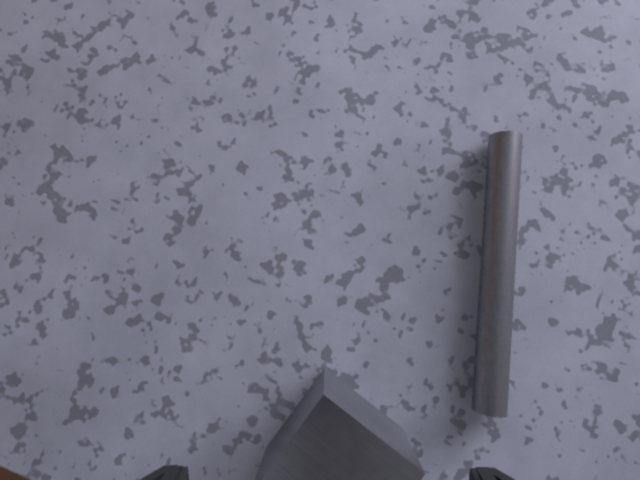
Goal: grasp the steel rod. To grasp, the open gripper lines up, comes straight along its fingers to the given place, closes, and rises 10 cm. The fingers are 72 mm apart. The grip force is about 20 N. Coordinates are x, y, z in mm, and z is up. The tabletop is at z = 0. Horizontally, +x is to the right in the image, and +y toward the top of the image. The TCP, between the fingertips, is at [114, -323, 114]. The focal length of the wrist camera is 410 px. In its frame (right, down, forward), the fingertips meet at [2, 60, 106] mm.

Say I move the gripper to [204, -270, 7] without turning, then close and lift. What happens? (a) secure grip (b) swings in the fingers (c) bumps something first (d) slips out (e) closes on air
a

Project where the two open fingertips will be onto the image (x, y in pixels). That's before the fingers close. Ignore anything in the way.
[430, 272] and [568, 272]

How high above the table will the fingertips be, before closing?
7 mm
